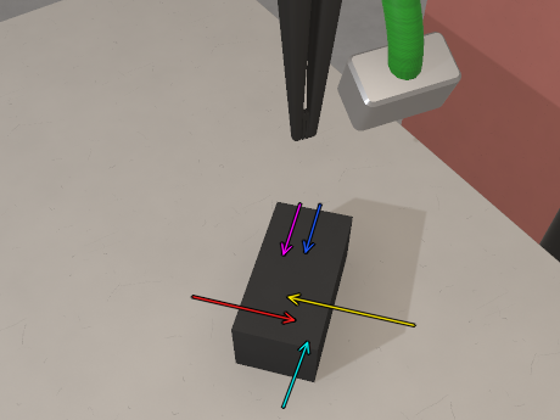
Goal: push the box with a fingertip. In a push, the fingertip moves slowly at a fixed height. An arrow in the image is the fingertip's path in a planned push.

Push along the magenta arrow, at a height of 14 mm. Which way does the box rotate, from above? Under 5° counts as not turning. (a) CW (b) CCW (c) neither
b
